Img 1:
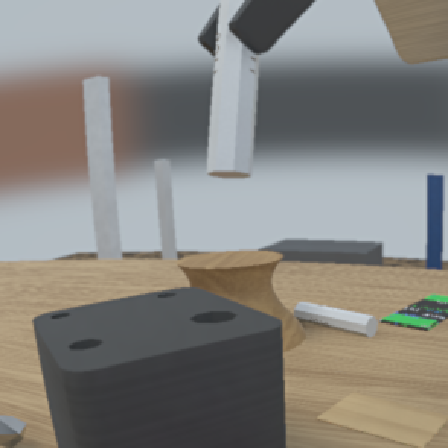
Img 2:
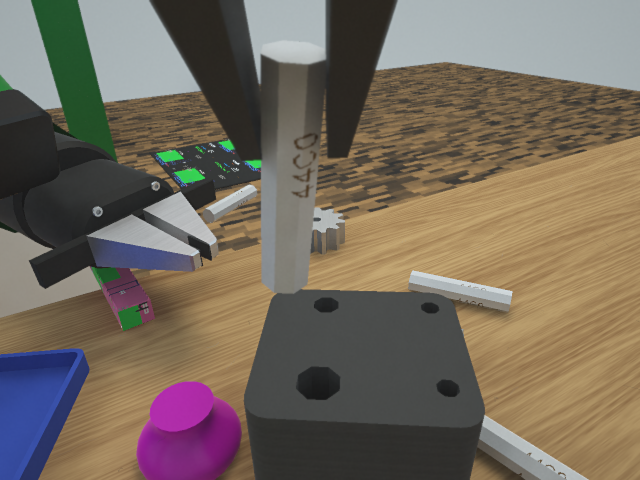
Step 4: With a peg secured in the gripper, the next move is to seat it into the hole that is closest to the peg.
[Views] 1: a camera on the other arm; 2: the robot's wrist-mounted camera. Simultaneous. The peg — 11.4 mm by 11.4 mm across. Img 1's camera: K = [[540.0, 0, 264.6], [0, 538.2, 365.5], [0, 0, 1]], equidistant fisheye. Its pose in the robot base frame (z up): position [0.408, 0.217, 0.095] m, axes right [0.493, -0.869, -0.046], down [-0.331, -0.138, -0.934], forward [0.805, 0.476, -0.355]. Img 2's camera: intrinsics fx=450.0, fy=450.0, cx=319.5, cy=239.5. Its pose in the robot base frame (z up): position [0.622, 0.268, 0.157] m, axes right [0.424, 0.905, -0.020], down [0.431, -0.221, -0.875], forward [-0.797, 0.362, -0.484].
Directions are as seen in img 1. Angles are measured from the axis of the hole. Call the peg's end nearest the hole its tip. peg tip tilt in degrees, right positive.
-7
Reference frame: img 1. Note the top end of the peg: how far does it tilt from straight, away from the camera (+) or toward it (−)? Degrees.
11°
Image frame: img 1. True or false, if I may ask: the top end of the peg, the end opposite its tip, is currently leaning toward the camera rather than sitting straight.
False
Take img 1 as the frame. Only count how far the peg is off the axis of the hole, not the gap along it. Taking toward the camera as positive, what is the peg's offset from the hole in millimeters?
4.6 mm
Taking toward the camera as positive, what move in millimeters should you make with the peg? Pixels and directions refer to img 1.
-4.6 mm
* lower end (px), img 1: (229, 174)
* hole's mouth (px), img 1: (213, 317)
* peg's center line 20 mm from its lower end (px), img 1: (233, 105)
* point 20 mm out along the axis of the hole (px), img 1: (208, 250)
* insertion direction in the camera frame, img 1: [0.05, 0.93, 0.36]
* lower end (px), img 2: (285, 276)
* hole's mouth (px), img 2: (318, 382)
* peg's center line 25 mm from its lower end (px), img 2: (288, 194)
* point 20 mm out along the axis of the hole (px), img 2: (316, 331)
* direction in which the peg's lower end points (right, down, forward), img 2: [-0.08, 0.76, 0.64]
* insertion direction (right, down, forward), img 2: [0.02, 0.87, 0.48]
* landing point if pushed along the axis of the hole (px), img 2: (293, 392)
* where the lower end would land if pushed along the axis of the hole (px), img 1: (238, 319)
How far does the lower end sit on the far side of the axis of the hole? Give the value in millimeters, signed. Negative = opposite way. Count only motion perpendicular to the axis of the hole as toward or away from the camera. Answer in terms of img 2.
-3.3
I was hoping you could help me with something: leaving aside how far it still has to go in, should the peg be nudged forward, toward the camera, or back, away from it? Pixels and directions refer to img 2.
back
